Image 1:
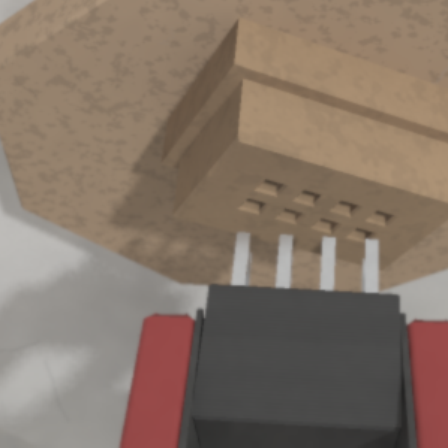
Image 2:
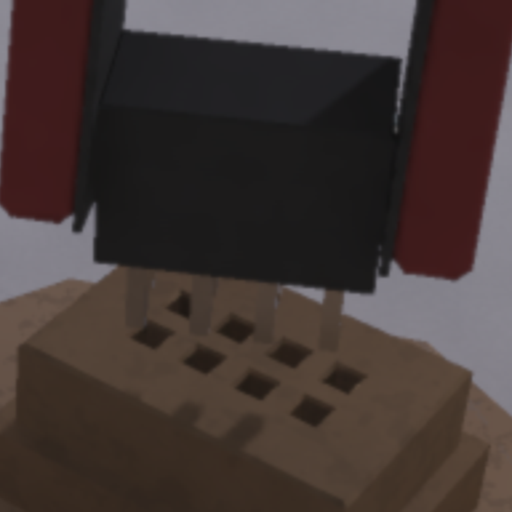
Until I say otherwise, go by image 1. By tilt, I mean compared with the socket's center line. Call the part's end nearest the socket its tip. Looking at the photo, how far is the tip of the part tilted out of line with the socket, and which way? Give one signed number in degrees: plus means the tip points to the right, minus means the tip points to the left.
2°

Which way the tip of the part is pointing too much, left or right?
It points too much to the right.

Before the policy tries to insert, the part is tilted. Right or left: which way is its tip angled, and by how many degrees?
Right, 2 degrees

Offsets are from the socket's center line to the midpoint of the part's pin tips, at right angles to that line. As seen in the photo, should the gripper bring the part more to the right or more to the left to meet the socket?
It should bring it more to the right.

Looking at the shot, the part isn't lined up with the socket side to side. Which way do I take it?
Right

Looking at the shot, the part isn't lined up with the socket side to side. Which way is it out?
Left

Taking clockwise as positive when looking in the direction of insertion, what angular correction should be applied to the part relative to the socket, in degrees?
26°
